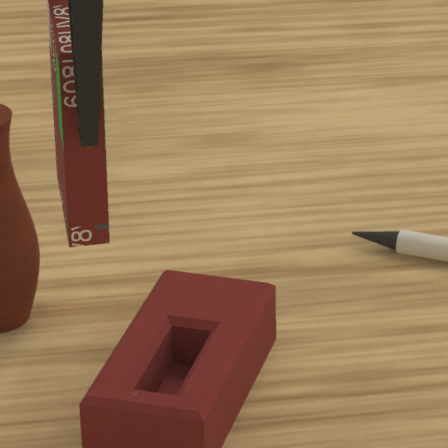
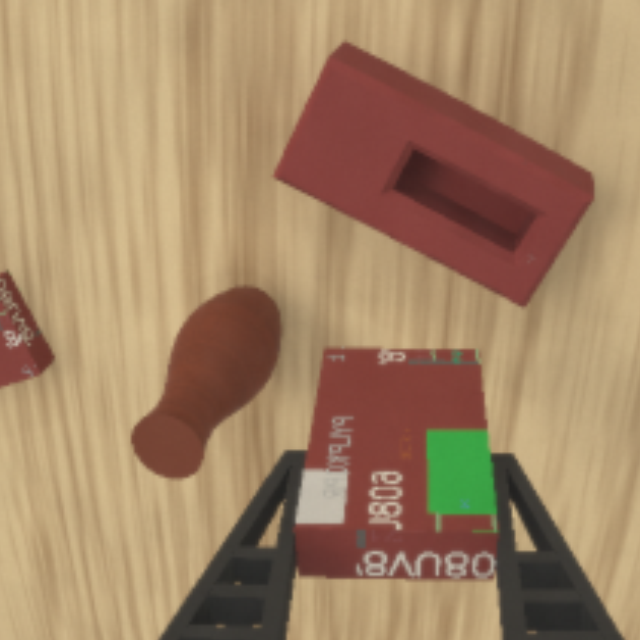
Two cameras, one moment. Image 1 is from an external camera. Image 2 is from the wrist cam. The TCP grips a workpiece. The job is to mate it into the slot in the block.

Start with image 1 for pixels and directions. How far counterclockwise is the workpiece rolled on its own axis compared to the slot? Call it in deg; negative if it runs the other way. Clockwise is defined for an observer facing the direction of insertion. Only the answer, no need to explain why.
26.0
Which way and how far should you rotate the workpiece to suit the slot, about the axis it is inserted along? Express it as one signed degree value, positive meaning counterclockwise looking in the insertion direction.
-26.0°
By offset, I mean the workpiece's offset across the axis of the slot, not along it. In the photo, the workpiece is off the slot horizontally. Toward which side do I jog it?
The right side
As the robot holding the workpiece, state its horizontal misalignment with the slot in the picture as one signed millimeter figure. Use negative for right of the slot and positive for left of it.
+21 mm
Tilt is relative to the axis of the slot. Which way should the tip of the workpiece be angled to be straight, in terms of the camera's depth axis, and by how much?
Toward the camera, 8.0°
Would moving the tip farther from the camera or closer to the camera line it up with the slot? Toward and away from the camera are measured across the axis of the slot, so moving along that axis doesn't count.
closer
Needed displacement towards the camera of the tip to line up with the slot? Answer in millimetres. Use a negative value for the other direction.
6
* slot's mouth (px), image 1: [173, 353]
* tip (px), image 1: [82, 208]
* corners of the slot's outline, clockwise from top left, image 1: [171, 319], [211, 324], [174, 390], [132, 384]
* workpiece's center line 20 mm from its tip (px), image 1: [79, 143]
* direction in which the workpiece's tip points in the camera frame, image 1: [-0.05, 0.82, 0.57]
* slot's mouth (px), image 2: [463, 204]
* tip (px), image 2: [401, 370]
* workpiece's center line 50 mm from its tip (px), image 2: [397, 528]
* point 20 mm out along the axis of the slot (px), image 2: [454, 237]
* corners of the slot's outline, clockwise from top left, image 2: [412, 151], [537, 218], [513, 257], [390, 192]
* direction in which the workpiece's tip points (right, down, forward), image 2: [0.02, -0.51, 0.86]
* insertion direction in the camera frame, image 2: [0.16, -0.51, 0.85]
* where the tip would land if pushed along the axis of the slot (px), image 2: [428, 283]
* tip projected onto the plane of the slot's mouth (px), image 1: [91, 346]
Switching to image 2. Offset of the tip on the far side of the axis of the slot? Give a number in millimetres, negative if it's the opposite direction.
22
